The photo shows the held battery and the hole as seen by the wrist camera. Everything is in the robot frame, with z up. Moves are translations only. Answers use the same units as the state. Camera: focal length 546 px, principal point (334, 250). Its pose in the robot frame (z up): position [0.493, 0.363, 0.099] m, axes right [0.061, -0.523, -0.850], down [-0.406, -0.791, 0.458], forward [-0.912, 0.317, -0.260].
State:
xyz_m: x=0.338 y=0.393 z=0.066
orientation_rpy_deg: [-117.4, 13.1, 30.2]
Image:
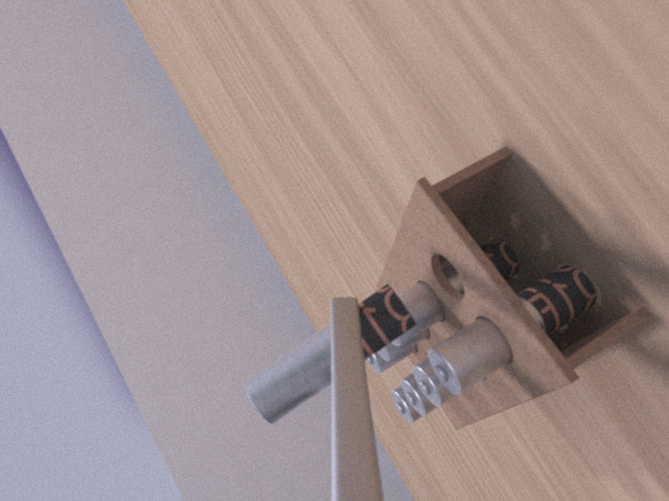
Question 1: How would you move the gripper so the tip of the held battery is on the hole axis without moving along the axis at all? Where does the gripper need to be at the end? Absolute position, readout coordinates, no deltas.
x=0.338 y=0.393 z=0.066
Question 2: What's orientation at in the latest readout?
[-117.4, 13.1, 30.2]
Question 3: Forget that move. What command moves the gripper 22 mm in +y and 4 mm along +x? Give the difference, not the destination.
x=0.004 y=0.022 z=0.000
